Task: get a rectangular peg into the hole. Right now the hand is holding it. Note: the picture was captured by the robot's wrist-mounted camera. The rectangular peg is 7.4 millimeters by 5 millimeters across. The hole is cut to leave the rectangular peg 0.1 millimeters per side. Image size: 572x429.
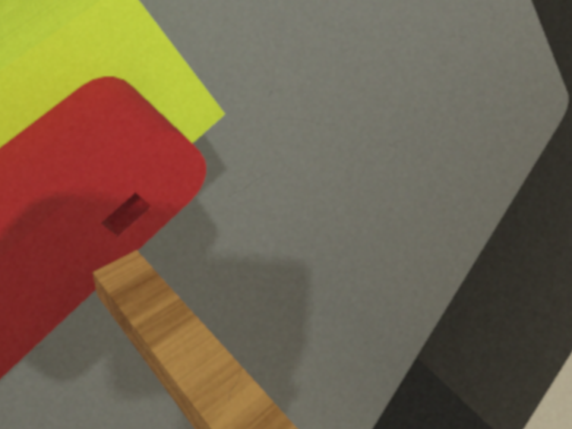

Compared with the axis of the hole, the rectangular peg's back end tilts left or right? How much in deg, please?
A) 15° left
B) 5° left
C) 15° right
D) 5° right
D
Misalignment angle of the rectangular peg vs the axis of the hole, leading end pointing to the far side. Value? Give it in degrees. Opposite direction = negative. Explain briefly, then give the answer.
If it were straight, the rectangular peg would be seen about 45° from end-on
It's seen about 44° from end-on
Its back end leans 45 - 44 = 1° to the near side, so its leading end points to the far side
Final answer: 1
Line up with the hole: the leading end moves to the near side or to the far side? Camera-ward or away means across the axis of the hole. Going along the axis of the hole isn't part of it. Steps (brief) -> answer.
Leading end at (117, 272), hole at (126, 215)
Gap along the axis ≈ 9.8 mm
Pushed straight in, it lands at (97, 240)
Its miss has a component of 5.1 px to the far side
Scale that way ≈ 4.07 px/mm
Offset = 5.1 / 4.07 = 1.3 mm
Final answer: near side
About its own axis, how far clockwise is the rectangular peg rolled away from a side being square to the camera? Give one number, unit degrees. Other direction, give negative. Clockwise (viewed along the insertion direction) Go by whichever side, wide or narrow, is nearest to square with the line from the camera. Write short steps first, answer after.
Across its leading end, its midline runs from (95, 284) to (138, 261)
Square to the camera, that would run from (97, 289) to (136, 256)
So it's rolled about 19° clockwise
Final answer: 19
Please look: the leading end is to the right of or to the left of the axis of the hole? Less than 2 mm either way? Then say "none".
left
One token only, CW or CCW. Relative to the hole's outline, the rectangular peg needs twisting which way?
CCW
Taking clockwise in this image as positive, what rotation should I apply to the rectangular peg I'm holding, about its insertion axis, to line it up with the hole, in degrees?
-29°
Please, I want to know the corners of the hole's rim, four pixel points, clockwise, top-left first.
(100, 223), (135, 192), (151, 207), (118, 237)
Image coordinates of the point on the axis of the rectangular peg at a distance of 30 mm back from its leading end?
(213, 391)
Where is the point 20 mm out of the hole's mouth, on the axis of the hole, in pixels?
(173, 279)
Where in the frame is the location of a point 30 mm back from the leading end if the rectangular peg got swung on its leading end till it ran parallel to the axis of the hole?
(199, 407)
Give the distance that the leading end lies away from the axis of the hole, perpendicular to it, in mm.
6.3 mm
